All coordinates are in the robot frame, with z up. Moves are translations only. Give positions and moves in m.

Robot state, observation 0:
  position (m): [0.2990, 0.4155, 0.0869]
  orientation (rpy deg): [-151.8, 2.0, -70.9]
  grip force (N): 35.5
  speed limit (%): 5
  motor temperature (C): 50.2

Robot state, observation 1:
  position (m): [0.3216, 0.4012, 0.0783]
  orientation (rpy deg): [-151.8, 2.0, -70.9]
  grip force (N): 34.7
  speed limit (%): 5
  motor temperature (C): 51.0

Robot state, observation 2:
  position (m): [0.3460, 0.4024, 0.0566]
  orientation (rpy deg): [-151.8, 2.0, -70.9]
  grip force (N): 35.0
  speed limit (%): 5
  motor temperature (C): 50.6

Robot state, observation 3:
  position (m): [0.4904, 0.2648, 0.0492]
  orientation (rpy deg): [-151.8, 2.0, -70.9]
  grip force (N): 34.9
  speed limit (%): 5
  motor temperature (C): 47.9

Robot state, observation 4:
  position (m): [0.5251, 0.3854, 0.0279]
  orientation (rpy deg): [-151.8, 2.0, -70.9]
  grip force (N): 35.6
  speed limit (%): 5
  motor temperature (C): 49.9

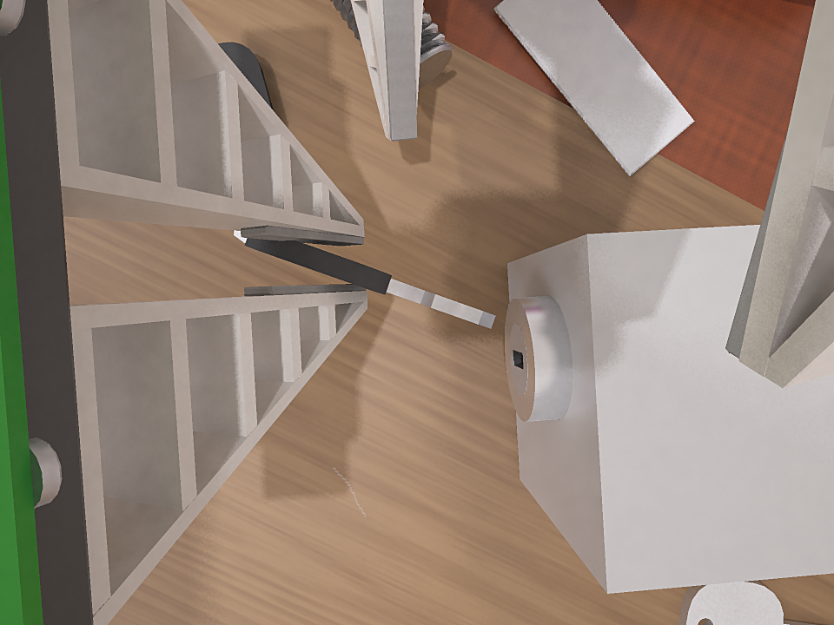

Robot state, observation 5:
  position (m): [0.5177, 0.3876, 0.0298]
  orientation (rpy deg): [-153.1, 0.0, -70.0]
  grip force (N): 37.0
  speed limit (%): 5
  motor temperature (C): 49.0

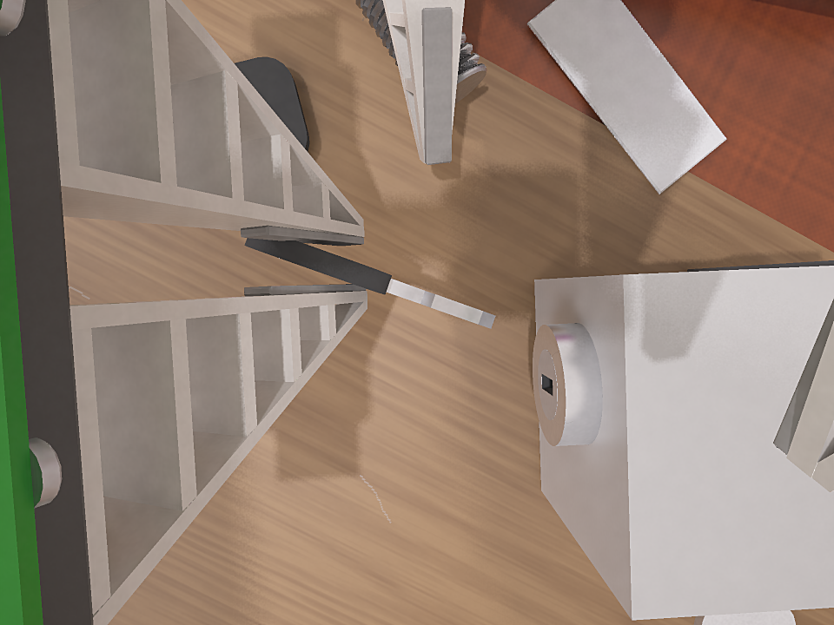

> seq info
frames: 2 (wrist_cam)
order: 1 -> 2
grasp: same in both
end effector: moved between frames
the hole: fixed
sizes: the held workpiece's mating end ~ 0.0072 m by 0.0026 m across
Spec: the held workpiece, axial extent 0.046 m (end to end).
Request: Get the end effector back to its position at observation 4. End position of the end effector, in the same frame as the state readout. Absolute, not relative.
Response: [0.5251, 0.3854, 0.0279]
